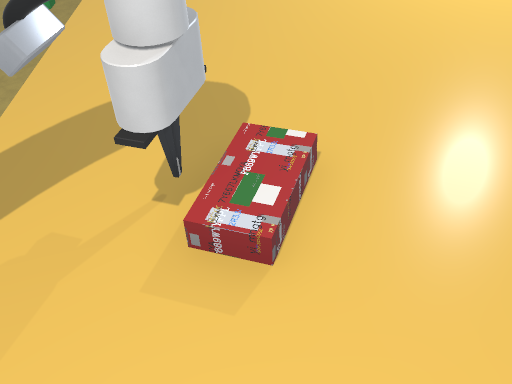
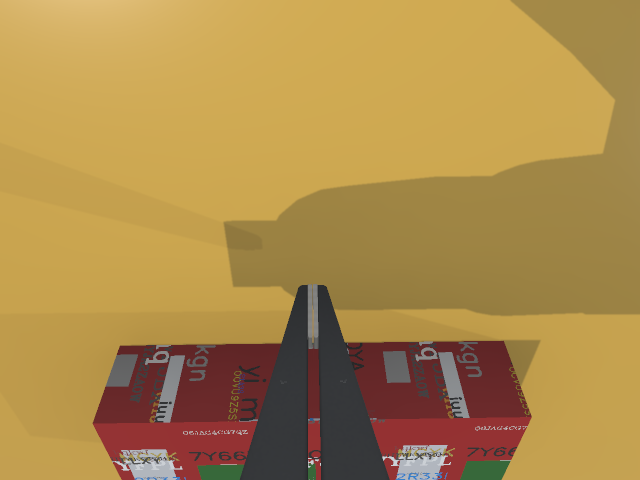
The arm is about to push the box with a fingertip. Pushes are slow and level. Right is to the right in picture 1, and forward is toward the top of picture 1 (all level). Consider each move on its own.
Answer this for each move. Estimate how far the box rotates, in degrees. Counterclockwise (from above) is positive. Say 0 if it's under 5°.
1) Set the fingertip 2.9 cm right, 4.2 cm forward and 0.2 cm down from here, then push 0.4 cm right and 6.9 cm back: 8
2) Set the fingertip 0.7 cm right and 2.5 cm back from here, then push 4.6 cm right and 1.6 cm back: 21
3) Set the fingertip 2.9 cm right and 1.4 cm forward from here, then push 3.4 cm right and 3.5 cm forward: -9
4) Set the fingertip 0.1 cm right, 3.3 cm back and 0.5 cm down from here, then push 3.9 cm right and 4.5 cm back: 24
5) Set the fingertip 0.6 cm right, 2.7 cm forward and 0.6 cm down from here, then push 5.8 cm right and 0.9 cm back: -18
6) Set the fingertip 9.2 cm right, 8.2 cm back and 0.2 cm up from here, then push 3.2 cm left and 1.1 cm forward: -12
